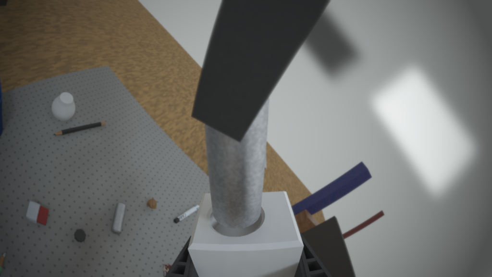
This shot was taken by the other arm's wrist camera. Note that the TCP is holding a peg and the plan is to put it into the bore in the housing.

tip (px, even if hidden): (236, 213)
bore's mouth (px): (235, 215)
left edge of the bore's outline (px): (209, 216)
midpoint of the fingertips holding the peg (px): (230, 110)
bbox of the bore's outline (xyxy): [209, 199, 261, 234]
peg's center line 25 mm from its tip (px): (236, 158)
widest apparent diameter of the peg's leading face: 37 px
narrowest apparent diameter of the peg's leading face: 26 px
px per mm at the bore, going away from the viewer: 1.6
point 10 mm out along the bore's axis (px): (234, 196)
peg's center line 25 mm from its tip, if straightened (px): (233, 156)
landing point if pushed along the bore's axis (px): (237, 219)

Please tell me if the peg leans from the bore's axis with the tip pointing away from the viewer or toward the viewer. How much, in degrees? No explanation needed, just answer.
away, 4°

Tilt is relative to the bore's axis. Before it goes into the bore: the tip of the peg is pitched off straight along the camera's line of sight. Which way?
Away from the lens

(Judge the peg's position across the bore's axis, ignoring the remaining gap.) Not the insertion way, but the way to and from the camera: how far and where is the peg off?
2.8 mm too close to the camera

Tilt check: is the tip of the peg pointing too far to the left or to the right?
left

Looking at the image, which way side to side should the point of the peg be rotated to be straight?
Right
